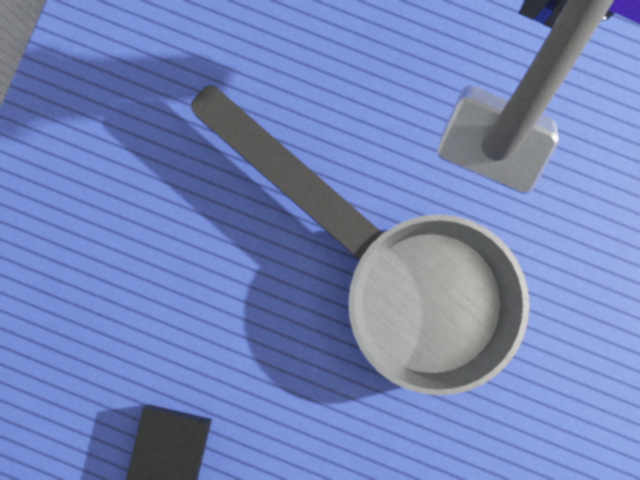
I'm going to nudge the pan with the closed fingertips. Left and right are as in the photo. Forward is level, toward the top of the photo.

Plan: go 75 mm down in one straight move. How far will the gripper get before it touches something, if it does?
All the way
